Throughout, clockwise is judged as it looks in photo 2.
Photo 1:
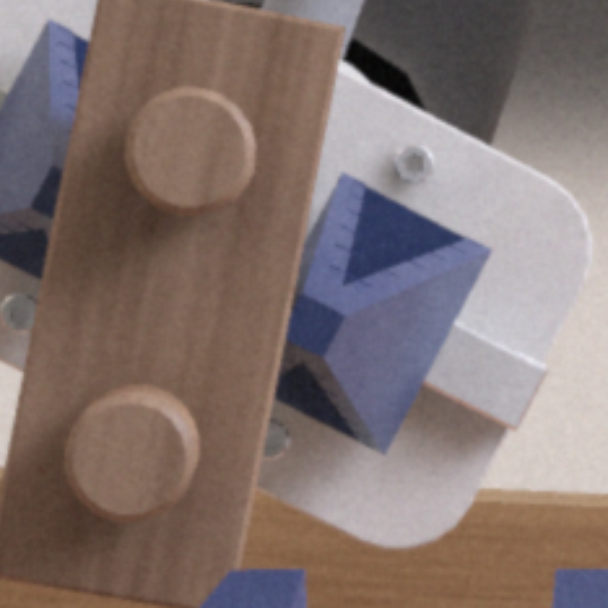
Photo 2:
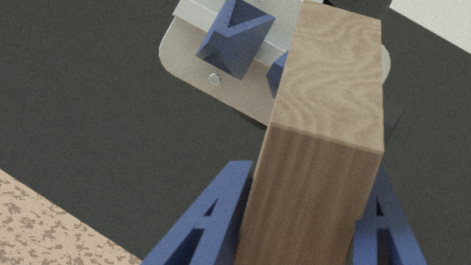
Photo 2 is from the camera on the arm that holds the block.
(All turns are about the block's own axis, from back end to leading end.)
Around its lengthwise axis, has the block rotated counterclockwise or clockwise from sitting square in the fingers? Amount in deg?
clockwise, 17°
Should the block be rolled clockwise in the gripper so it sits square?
no
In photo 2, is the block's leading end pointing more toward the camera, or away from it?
away
